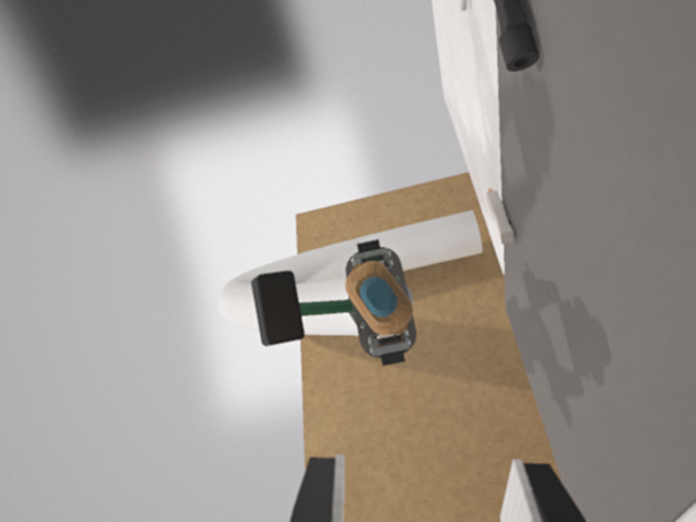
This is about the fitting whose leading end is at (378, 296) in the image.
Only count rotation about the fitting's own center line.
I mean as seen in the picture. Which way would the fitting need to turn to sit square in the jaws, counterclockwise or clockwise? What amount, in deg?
Clockwise, 24°
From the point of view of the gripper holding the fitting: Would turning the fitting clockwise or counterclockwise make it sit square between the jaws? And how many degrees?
Counterclockwise, 24°
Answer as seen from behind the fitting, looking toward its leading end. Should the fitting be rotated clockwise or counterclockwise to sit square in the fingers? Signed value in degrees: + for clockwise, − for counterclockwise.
-24
